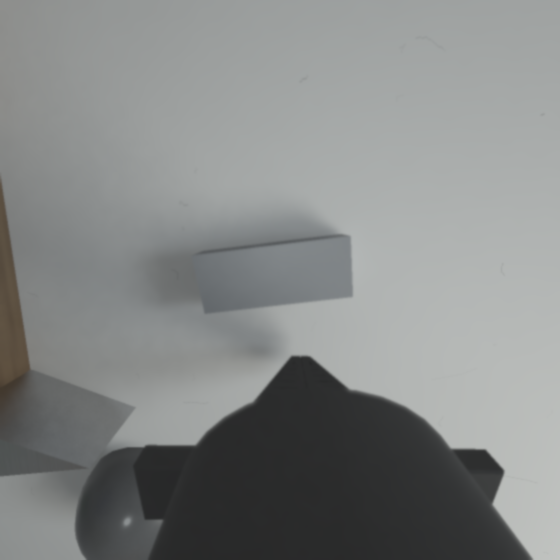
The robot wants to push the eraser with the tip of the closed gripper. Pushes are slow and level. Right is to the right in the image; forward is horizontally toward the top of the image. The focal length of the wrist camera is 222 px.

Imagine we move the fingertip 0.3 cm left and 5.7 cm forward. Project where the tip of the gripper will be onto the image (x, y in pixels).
[295, 243]

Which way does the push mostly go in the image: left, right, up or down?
up

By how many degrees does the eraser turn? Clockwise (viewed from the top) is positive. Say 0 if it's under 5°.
-44

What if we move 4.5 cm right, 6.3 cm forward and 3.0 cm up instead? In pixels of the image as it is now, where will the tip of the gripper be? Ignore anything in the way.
[493, 229]
